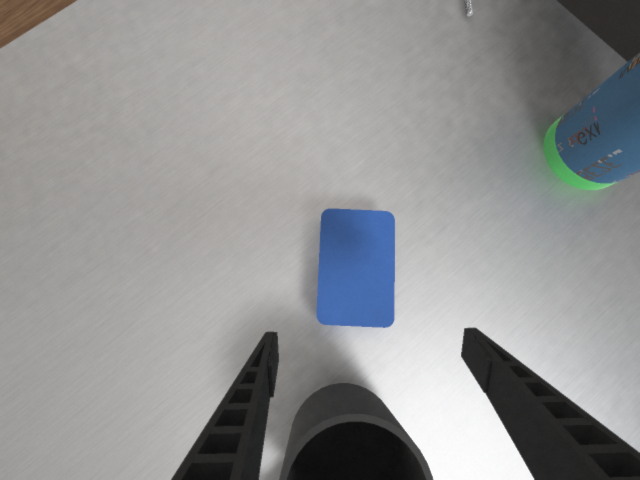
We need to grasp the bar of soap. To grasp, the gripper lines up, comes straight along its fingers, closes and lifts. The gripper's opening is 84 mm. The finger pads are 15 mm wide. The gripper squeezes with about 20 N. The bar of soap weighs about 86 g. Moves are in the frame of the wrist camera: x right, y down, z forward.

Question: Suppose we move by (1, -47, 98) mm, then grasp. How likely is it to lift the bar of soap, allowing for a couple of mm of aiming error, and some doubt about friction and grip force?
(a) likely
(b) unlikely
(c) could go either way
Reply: a
